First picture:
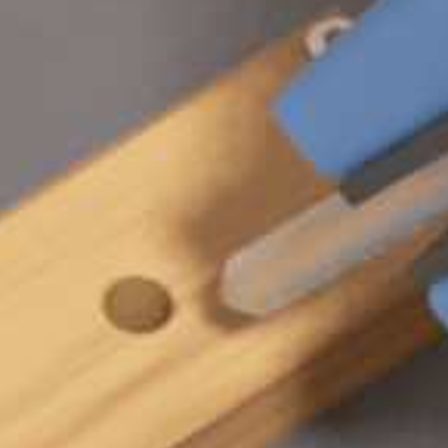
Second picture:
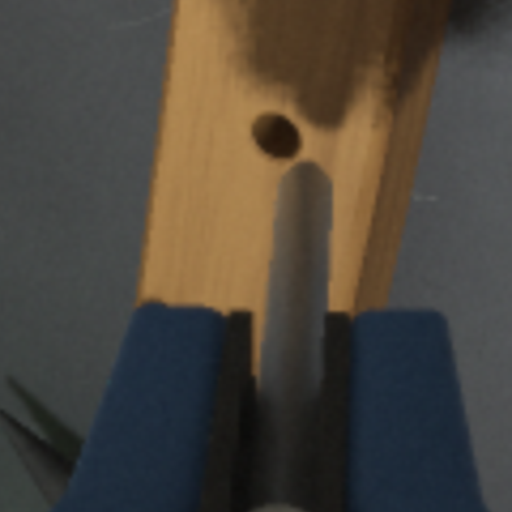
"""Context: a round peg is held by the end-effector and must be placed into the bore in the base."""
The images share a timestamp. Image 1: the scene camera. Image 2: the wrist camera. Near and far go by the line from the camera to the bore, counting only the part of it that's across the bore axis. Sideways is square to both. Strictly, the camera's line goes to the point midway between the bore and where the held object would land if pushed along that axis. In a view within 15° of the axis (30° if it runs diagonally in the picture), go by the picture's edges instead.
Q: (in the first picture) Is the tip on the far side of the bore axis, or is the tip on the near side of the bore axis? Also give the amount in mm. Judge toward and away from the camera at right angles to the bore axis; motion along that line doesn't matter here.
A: 2.4 mm to the near side

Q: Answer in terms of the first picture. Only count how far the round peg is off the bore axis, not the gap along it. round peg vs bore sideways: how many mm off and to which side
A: 9.2 mm, right

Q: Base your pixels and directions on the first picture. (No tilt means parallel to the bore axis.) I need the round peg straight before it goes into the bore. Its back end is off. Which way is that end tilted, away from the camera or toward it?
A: Toward the camera.

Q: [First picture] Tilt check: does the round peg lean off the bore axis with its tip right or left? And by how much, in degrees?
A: 20 degrees left

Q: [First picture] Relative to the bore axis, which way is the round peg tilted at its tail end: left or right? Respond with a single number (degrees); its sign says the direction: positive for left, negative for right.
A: -20

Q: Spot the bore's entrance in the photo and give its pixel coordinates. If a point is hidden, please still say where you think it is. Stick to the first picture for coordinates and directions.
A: (138, 301)

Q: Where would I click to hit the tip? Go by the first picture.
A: (236, 291)

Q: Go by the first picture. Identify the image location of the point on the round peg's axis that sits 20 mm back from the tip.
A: (330, 238)

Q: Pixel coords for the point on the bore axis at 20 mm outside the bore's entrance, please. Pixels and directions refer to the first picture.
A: (165, 192)

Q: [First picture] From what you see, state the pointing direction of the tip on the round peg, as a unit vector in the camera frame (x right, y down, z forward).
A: [-0.21, 0.16, 0.96]

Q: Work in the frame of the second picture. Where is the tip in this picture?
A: (306, 171)

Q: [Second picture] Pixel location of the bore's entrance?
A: (274, 137)

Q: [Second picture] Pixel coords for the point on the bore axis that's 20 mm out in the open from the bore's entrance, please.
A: (200, 209)

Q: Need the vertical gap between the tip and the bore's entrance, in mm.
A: 9.5

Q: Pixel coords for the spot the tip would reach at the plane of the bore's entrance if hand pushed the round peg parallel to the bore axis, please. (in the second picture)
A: (338, 137)

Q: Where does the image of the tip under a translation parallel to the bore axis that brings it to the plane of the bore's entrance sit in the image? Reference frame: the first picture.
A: (222, 342)
